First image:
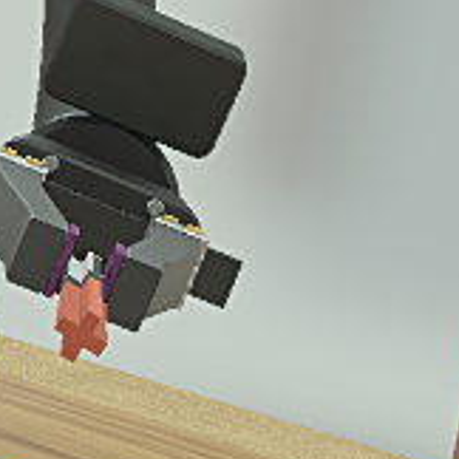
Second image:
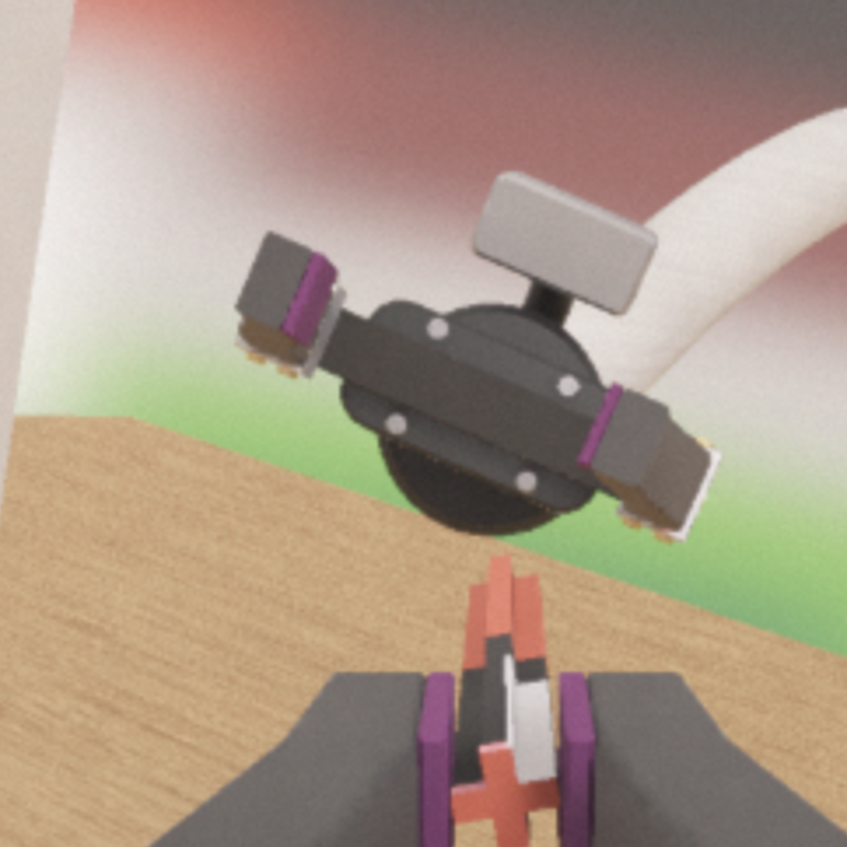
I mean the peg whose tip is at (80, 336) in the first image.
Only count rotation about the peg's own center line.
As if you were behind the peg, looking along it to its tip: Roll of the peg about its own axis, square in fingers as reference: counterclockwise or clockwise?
counterclockwise
